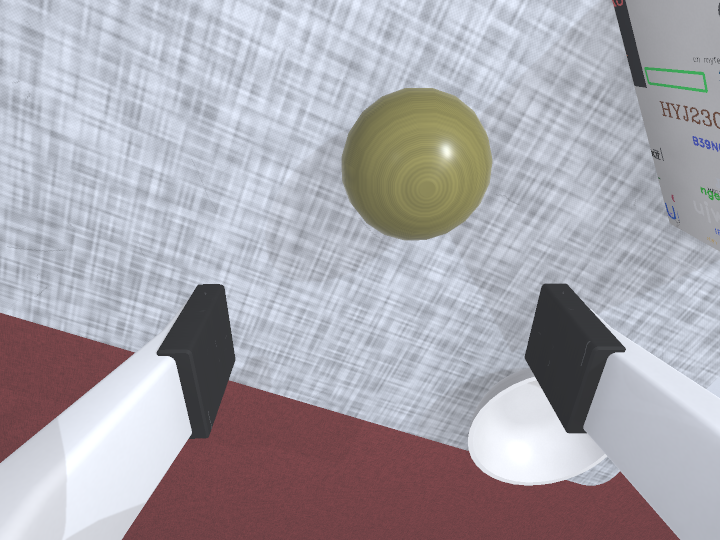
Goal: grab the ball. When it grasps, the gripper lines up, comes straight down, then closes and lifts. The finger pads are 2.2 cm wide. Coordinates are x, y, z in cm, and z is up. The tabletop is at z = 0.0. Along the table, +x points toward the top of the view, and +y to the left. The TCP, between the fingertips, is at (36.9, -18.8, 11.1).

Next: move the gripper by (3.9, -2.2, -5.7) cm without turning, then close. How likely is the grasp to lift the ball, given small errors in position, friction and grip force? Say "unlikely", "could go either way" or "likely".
unlikely

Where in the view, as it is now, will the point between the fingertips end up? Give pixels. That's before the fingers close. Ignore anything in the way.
(437, 133)

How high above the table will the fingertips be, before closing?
5.4 cm

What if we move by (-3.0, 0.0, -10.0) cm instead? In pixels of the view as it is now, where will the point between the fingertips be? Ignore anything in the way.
(366, 259)

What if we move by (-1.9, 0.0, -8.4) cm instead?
(368, 252)

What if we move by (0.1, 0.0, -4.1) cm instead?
(374, 253)

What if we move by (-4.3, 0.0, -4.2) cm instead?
(372, 351)

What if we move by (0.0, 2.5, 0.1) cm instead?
(291, 326)

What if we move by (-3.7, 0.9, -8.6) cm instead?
(349, 284)

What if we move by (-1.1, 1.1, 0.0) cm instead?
(343, 357)

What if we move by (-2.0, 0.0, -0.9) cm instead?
(379, 358)
